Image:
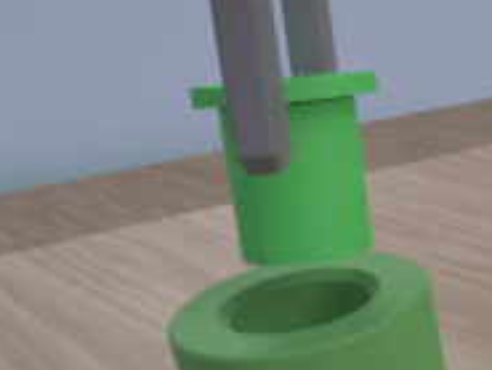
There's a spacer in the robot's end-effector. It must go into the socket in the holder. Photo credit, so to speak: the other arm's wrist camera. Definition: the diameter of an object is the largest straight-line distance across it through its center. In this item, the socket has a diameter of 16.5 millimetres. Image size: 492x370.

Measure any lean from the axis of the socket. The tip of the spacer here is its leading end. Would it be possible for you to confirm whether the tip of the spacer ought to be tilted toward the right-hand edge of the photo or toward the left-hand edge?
It ought to be tilted toward the right-hand edge.
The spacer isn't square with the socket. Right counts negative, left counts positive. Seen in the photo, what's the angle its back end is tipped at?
-5°
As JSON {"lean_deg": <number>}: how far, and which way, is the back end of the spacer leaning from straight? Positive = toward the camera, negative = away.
{"lean_deg": -9}
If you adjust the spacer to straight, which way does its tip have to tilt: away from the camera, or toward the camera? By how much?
Away from the camera, 9 degrees
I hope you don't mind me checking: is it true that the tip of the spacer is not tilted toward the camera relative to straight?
No
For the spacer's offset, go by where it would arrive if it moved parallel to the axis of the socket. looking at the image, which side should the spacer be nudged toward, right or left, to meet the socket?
left
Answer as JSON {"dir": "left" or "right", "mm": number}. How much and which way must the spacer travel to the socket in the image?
{"dir": "left", "mm": 2.2}
